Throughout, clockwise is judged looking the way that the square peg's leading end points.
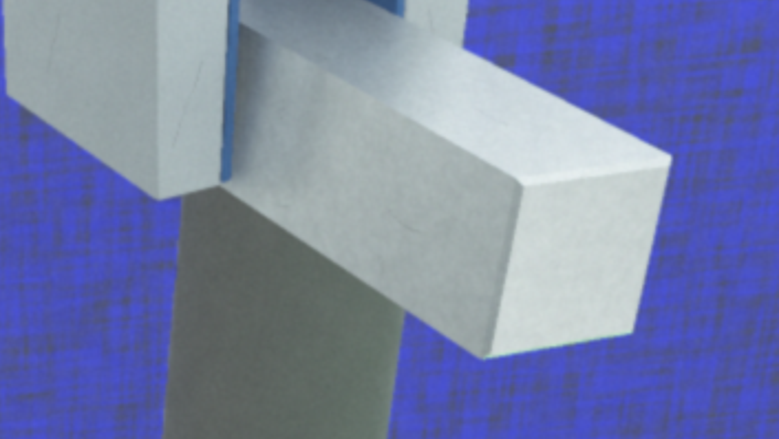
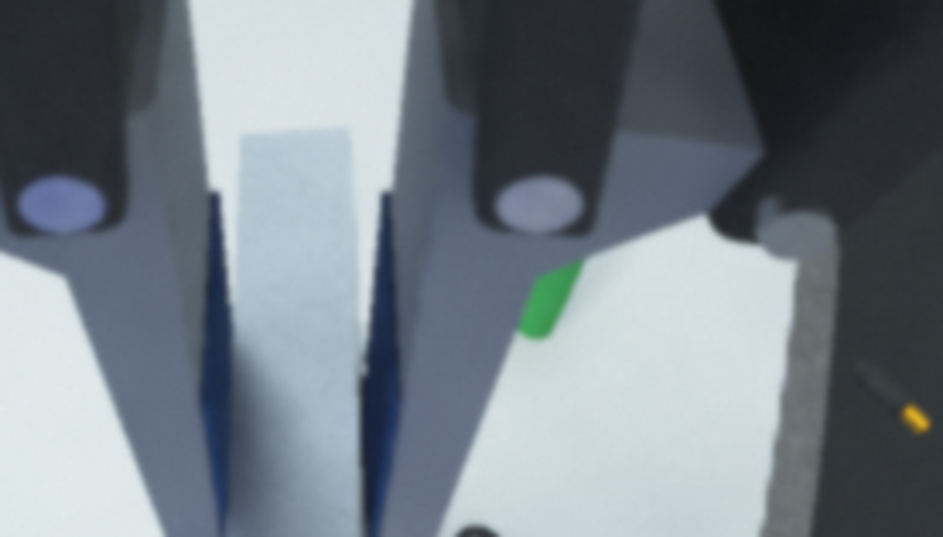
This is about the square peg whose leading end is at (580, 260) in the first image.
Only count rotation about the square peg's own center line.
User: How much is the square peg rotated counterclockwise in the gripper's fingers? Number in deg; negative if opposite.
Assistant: 6
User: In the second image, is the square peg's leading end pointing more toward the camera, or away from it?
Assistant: away
